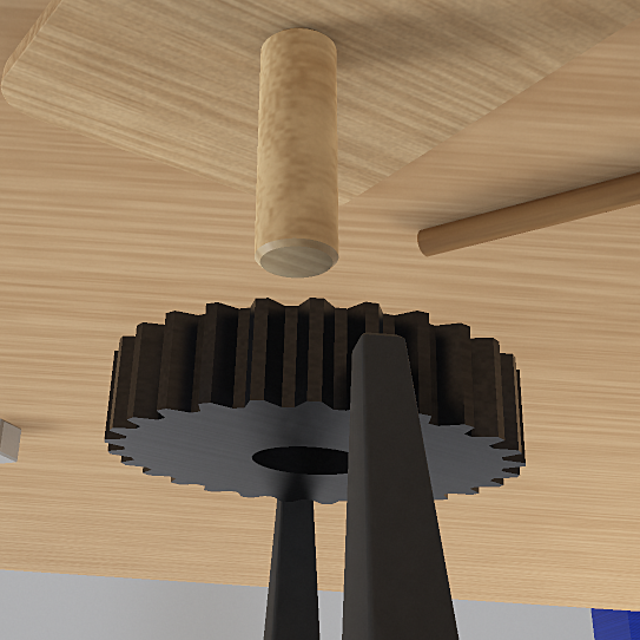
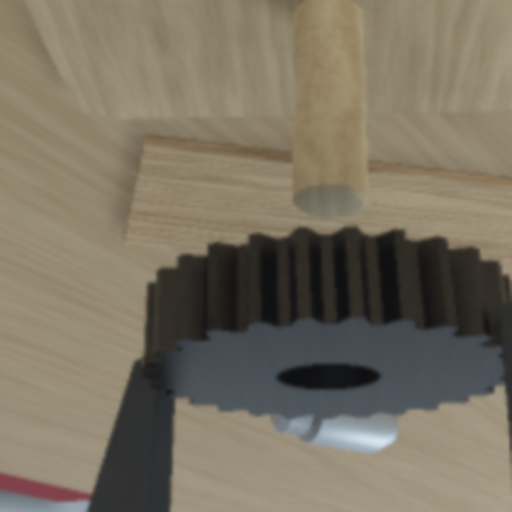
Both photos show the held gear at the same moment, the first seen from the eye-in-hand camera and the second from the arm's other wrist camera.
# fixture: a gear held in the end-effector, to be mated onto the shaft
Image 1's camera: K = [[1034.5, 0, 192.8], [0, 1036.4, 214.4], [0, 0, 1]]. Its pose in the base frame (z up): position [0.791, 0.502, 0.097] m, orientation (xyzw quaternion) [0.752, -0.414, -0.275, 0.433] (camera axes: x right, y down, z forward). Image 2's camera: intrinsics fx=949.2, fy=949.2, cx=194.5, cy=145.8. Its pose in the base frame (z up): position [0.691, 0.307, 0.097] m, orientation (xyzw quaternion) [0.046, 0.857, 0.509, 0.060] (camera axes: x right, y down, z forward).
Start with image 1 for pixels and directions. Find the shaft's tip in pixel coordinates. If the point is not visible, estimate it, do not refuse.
(296,262)
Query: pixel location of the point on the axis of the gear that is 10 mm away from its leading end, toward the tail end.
(309,454)
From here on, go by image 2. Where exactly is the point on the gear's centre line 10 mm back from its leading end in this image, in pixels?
(328,371)
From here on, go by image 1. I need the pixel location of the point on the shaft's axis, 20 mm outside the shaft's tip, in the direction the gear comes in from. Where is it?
(294,412)
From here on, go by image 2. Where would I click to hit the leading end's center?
(324,298)
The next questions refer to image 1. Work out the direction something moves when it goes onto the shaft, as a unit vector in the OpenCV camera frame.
[0.06, -0.88, 0.47]
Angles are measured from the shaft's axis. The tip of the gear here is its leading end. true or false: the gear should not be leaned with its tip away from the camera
false
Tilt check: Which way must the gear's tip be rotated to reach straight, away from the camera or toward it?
The tip must be rotated 2° away from the camera.
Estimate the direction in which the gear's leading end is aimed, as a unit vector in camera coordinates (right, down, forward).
[0.08, -0.89, 0.44]
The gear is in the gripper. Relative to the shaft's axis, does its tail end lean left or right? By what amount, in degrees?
1° left
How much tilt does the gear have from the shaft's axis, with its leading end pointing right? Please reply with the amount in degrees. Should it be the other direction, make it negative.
1
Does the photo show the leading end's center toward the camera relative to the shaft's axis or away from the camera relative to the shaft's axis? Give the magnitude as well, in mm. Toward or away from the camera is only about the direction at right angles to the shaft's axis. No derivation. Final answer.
0.4 mm away
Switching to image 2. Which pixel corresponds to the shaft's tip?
(330,204)
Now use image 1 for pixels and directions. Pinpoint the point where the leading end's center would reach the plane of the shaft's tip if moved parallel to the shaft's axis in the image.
(312,264)
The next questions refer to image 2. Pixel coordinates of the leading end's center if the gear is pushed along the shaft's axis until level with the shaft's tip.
(323,199)
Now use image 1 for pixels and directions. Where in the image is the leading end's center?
(311,373)
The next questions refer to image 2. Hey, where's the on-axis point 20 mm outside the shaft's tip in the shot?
(331,339)
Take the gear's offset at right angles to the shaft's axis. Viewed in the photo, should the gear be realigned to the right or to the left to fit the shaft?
Right
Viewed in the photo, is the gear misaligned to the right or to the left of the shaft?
Left
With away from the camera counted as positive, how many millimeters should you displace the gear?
1.9 mm
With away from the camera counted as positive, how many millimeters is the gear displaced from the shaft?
-1.9 mm
